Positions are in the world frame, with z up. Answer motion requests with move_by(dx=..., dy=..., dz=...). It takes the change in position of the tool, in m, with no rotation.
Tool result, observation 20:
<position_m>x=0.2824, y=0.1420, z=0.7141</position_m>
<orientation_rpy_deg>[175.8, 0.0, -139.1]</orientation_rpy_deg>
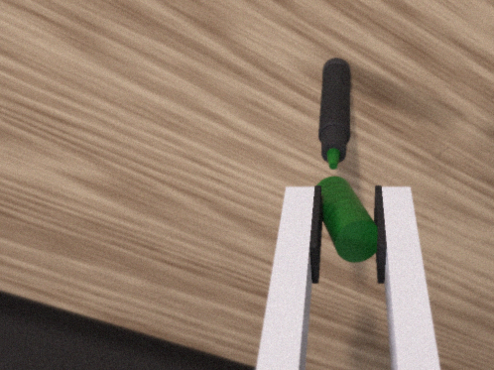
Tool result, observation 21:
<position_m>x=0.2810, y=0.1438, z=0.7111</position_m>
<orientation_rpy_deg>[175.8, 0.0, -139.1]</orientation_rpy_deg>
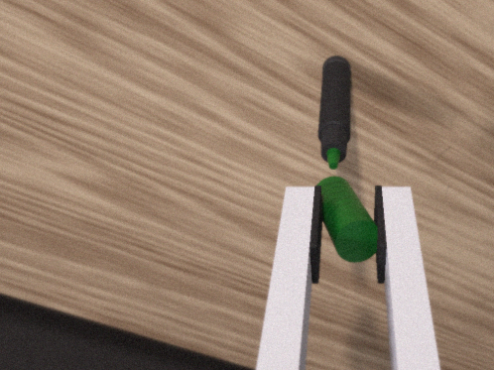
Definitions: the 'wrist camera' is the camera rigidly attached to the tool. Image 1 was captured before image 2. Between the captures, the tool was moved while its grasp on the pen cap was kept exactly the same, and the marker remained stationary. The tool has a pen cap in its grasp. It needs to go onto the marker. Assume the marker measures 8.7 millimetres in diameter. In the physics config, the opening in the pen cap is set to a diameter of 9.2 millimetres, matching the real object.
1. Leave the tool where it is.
move_by(dx=0.0000, dy=0.0000, dz=0.0000)
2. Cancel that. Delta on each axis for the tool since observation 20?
x=-0.0014, y=0.0018, z=-0.0030
